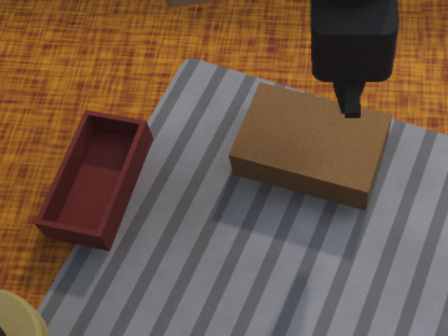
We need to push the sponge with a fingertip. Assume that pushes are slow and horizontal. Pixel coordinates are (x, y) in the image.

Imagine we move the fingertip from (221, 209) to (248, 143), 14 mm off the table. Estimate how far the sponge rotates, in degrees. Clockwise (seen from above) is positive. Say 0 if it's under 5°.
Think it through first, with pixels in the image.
In the image, it goes mostly up.
The center of mass is at (311, 144).
The push's line passes left of the center of mass.
Pushing up, left of the center of mass, turns it clockwise.
Answer: 22
